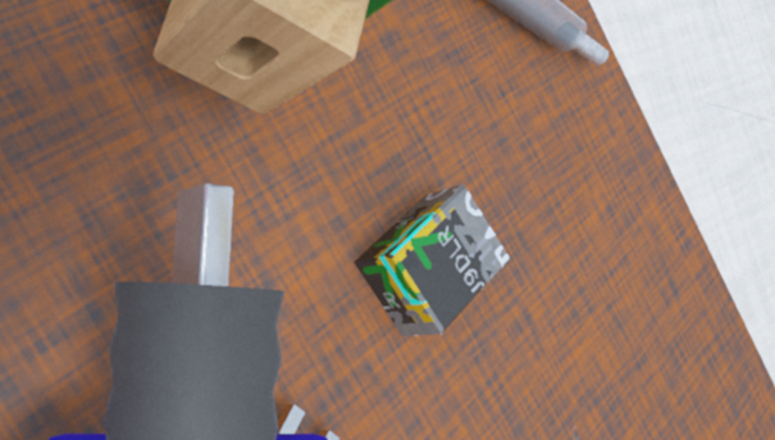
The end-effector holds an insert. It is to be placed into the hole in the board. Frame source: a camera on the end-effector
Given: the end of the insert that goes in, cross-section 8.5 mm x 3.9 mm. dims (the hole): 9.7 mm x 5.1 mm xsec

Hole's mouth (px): (246, 58)
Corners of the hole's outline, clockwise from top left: (213, 63), (247, 34), (282, 53), (246, 80)
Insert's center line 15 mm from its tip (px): (197, 314)
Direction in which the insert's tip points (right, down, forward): [0.05, -0.99, 0.10]
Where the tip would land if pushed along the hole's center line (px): (244, 57)
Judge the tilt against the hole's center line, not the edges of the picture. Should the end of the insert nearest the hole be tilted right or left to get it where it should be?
right
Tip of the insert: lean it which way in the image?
Right
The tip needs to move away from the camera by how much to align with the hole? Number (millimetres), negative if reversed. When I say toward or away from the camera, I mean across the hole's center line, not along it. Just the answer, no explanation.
0.1
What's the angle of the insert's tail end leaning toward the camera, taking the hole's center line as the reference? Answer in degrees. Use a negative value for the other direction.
-10
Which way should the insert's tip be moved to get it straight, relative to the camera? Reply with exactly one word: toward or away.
away
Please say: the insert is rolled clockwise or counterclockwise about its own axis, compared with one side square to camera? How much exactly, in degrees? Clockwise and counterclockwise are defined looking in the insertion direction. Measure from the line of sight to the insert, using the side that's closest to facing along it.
27° clockwise
